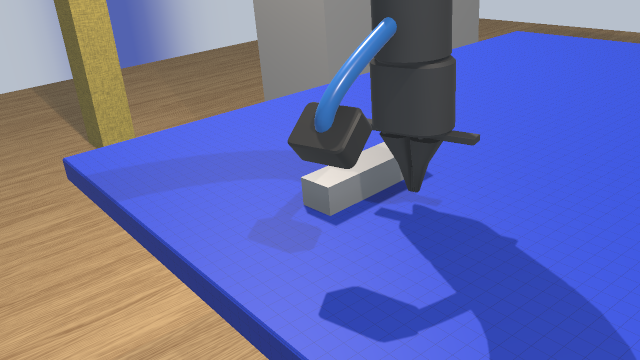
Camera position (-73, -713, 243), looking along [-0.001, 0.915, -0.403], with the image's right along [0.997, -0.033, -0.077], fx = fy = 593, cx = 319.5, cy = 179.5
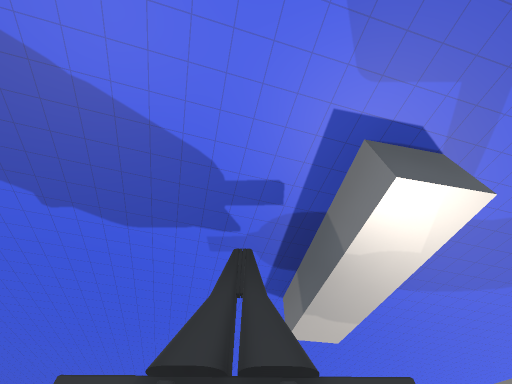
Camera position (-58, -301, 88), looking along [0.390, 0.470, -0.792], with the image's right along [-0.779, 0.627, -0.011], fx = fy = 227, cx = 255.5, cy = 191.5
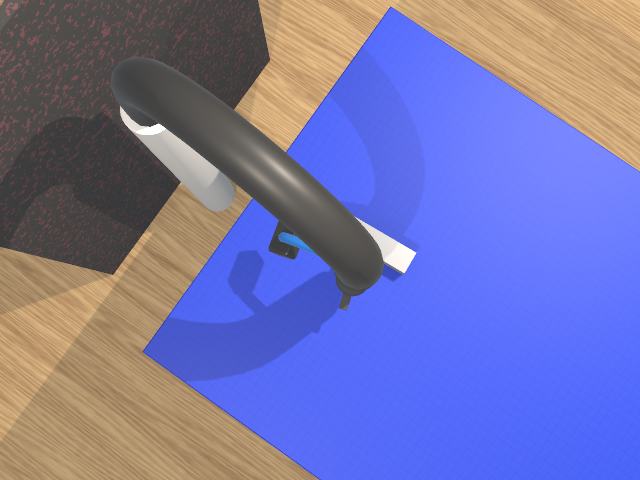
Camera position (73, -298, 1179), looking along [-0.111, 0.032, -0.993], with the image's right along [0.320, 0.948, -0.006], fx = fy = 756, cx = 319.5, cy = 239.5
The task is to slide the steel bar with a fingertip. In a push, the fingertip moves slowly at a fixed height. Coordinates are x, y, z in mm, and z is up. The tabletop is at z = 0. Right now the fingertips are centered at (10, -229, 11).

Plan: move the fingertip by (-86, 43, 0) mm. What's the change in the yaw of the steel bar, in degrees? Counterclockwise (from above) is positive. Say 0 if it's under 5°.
-39
